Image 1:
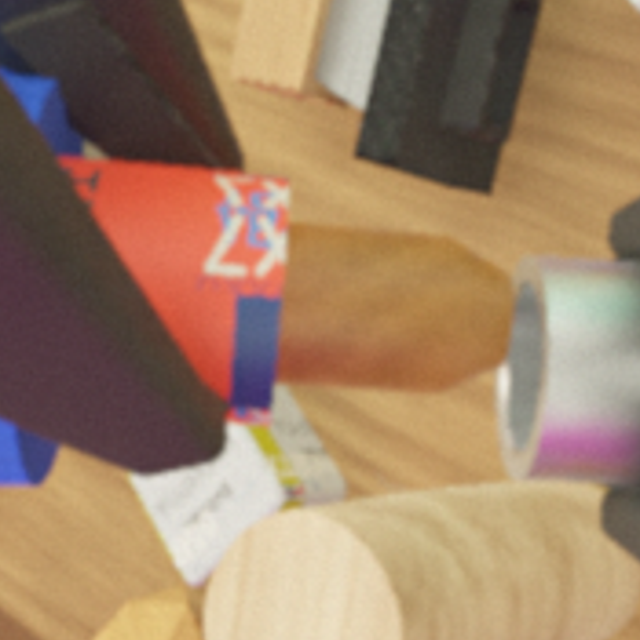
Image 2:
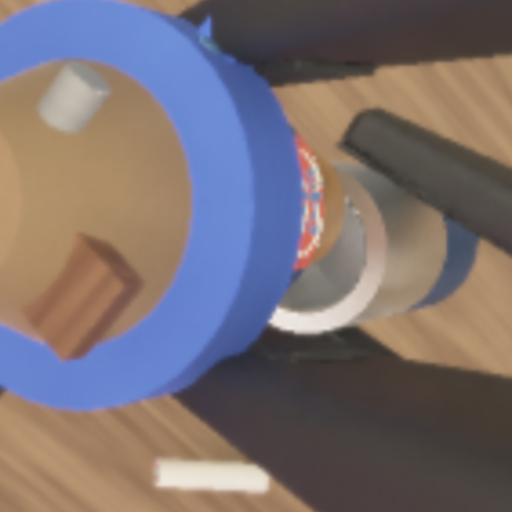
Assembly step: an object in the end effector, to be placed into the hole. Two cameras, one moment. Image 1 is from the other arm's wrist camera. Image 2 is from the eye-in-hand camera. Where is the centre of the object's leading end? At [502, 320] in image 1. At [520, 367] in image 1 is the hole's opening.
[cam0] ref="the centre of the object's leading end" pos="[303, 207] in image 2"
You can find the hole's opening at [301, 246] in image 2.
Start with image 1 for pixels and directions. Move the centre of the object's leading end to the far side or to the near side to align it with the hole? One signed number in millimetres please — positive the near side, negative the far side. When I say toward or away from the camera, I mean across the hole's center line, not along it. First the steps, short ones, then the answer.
Image 1: tip at [502, 320], hole at [520, 367]
Image 2: tip at [303, 207], hole at [301, 246]
Let g be the gap along the axis, d the offset away from image 1's camera, and s the offset downward in image 1
s ≈ -5.2 mm
In image 1 it looks 2.2 mm out along the axis: 0.97 g + 0.23 d = 2.2
In image 2 it looks -5.5 mm across the axis (down is positive): -0.66 d + 0.75 s = -5.5
Solving: g = 1.7 mm, d = 2.4 mm
Answer: 2.4
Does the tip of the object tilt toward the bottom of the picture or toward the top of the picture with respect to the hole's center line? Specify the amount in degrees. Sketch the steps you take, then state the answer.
Tip at [502, 320]
30 mm back along its center line: [228, 299]
If it were straight, that would be at [227, 303]
The difference has a component of 4.5 px toward the top of the picture
At about 9.34 px/mm, that's 4.5 / 9.34 = 0.5 mm
Its tail end leans asin(0.5 / 30) = 1° that way, so its tip points toward the bottom of the picture
Answer: down, 1 degree
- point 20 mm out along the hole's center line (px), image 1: [337, 358]
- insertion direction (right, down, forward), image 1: [0.98, 0.05, 0.18]
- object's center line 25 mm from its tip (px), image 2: [220, 205]
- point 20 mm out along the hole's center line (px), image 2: [237, 252]
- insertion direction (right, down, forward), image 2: [0.62, 0.00, 0.78]
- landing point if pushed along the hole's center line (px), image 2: [308, 207]
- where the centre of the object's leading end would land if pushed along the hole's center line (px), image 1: [518, 321]
